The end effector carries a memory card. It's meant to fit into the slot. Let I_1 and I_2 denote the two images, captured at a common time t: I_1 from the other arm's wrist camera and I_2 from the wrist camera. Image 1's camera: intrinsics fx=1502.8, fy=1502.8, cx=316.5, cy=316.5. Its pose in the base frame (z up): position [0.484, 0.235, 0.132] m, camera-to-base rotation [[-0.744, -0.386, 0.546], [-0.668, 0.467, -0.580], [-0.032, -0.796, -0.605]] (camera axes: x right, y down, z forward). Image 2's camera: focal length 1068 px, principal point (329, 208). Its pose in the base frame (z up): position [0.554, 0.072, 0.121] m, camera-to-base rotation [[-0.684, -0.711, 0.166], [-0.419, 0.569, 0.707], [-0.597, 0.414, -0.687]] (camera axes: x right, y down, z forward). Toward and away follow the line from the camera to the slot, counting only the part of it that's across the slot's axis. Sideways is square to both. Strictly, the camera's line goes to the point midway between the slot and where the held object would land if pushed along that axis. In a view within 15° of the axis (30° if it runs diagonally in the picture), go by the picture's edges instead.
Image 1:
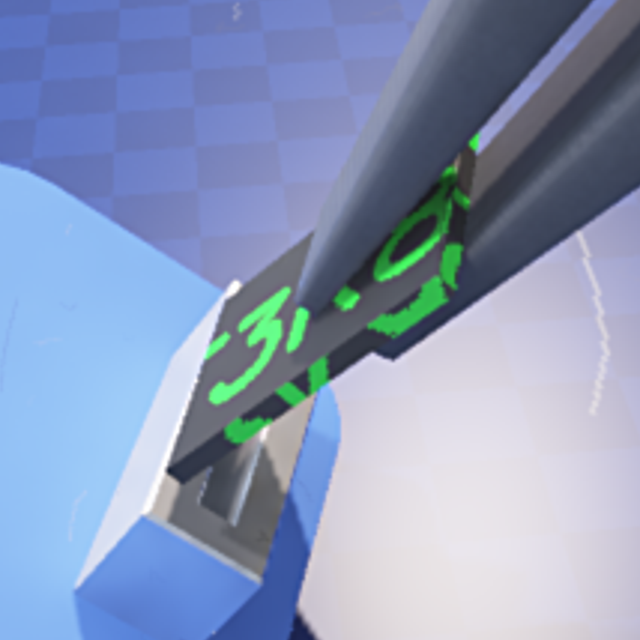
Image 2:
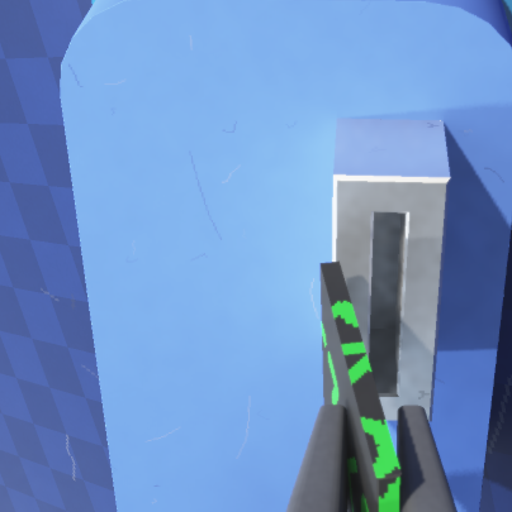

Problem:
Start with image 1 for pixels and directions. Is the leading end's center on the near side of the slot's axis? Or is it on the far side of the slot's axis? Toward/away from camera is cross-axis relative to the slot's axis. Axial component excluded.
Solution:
Near side

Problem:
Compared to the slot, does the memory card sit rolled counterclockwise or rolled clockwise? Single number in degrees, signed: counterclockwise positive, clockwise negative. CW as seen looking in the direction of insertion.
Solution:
+1

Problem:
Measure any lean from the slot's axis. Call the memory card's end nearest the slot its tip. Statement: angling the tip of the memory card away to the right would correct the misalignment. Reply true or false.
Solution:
true

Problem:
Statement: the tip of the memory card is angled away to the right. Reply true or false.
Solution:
false
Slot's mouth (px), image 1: (249, 417)
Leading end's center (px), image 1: (203, 387)
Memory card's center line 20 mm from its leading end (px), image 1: (356, 273)
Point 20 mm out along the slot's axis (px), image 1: (366, 287)
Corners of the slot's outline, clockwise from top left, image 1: (263, 326), (291, 345), (233, 522), (200, 502)
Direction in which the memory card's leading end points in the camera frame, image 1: [-0.68, 0.50, 0.54]
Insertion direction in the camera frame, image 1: [-0.53, 0.60, 0.59]
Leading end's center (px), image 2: (331, 349)
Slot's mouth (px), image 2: (386, 309)
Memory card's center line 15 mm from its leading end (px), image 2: (354, 442)
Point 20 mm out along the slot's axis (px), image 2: (388, 432)
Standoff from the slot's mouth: 3.3 mm
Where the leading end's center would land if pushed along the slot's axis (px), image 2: (332, 331)
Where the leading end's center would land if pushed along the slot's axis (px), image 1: (185, 408)
